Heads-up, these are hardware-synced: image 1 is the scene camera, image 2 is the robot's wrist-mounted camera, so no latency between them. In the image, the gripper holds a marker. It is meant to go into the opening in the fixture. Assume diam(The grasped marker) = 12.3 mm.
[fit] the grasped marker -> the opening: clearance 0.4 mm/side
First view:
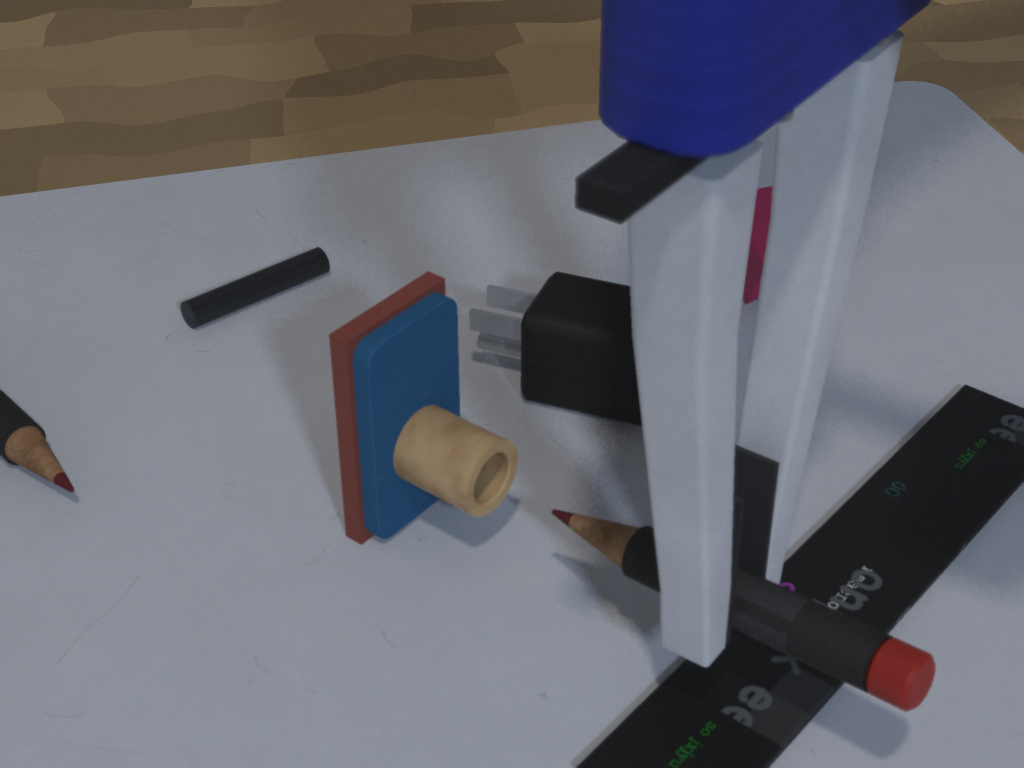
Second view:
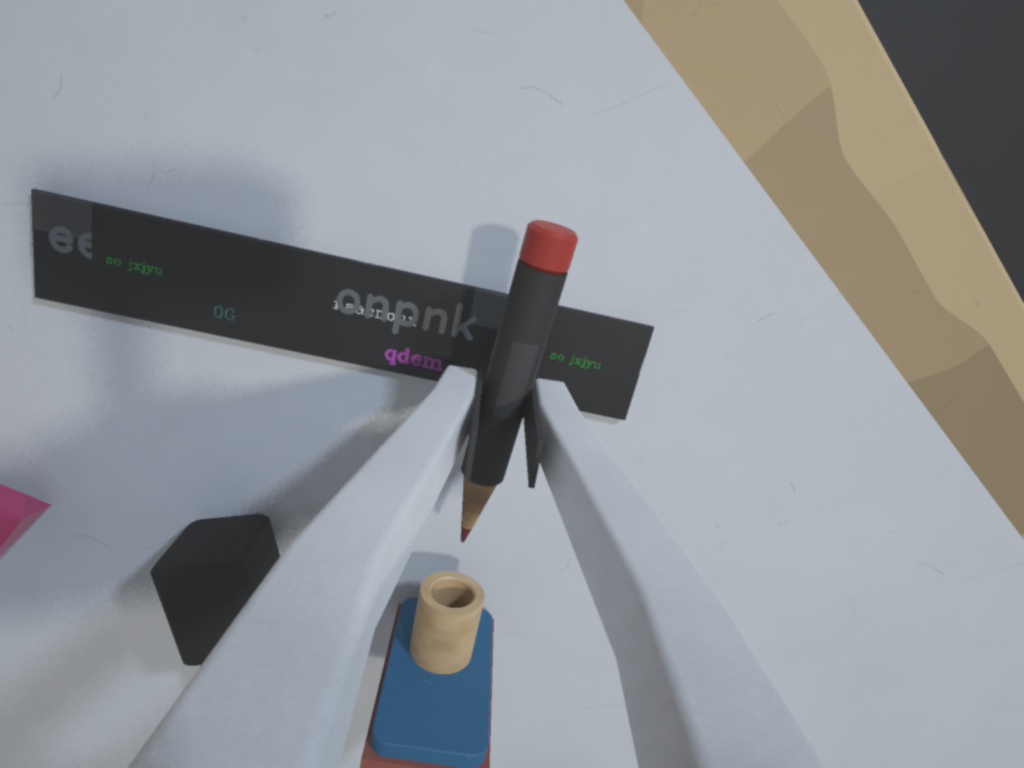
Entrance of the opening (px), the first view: (492, 478)
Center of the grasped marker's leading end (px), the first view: (553, 511)
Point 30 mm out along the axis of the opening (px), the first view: (596, 531)
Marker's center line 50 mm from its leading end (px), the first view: (733, 595)
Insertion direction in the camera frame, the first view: [-0.79, -0.37, 0.50]
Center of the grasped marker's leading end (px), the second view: (462, 541)
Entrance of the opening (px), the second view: (452, 591)
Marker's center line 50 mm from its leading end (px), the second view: (505, 394)
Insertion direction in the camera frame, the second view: [-0.20, 0.92, 0.34]
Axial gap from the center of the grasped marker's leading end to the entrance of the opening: 1.8 cm
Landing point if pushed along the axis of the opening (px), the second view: (452, 590)
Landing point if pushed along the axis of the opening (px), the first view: (493, 481)
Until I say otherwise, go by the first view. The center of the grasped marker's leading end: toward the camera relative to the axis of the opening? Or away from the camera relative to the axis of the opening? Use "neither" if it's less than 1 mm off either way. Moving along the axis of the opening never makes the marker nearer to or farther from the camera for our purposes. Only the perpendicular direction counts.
neither
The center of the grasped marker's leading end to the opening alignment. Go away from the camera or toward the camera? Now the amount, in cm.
Toward, 0.1 cm
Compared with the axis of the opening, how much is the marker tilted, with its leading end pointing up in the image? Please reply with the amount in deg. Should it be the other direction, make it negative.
-1
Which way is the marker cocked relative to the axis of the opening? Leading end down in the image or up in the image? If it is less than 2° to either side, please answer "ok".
ok
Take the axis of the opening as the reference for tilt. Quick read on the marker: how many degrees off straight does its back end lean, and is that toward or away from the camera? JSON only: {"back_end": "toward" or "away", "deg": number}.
{"back_end": "toward", "deg": 7}
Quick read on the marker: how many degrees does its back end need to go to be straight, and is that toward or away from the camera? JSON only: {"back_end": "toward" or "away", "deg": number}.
{"back_end": "away", "deg": 7}
